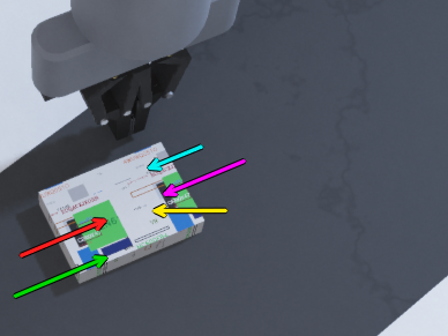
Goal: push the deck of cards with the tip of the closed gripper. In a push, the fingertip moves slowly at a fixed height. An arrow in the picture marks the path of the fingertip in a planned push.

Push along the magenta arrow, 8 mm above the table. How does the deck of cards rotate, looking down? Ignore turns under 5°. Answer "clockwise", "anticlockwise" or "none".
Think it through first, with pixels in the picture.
The push goes from [243, 161] to [165, 193].
In the picture, it goes mostly left.
The center of mass is at [120, 212].
The push's line passes through the center of mass.
Pushing left, through the center of mass, slides it with almost no turn.
Answer: none
